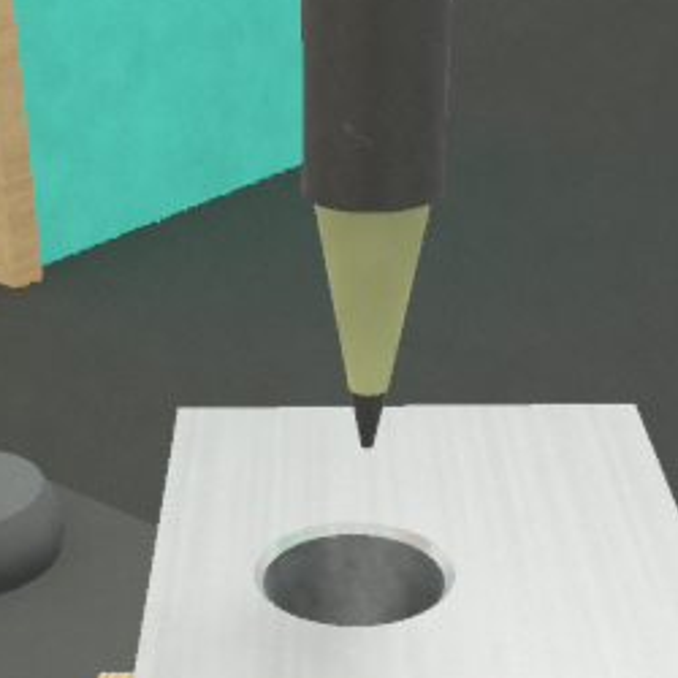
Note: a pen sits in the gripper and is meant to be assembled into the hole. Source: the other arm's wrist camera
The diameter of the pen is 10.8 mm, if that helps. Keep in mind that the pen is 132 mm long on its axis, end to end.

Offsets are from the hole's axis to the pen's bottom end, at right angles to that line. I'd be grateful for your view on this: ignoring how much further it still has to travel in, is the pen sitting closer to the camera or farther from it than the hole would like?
farther

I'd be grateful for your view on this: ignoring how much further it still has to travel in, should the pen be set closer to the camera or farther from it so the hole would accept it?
closer

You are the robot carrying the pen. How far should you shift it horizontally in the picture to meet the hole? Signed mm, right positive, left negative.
-0.9 mm
